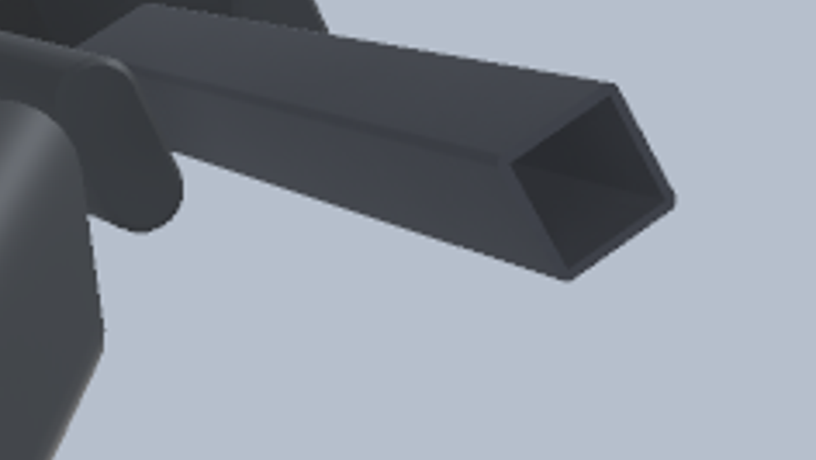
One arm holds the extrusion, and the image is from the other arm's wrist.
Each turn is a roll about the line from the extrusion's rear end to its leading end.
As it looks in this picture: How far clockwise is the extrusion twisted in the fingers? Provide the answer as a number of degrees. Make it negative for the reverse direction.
-5
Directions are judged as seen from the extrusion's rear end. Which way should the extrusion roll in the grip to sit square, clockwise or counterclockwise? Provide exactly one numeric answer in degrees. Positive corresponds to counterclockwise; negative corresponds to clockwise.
5
